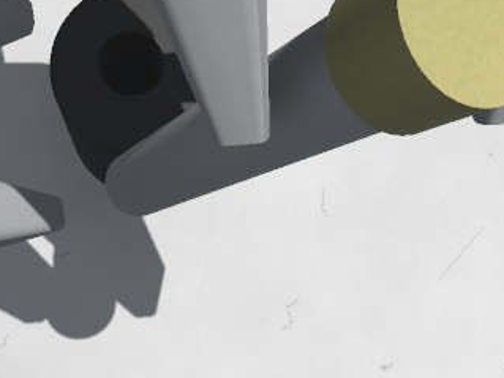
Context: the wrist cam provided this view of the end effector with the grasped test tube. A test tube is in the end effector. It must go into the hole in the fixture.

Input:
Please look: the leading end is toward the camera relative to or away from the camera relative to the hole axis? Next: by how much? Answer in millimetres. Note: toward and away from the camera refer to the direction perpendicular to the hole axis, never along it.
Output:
Toward, 33.2 mm

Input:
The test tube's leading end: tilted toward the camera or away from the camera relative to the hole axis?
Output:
Away

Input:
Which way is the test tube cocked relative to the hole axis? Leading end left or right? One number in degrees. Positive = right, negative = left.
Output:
-18

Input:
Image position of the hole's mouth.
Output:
[131, 63]

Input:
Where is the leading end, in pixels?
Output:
[136, 184]

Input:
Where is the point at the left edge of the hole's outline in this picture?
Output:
[97, 64]

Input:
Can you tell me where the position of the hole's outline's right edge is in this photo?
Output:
[164, 62]

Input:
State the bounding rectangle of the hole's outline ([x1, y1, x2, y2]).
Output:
[97, 31, 164, 95]

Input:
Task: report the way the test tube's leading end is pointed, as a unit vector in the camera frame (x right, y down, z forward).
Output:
[-0.41, 0.08, 0.91]

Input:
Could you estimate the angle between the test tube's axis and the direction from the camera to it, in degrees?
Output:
19°

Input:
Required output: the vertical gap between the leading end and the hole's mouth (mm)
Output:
3.5 mm

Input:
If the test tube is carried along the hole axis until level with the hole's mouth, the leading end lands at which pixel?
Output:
[136, 187]

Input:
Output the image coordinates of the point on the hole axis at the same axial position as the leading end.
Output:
[130, 58]
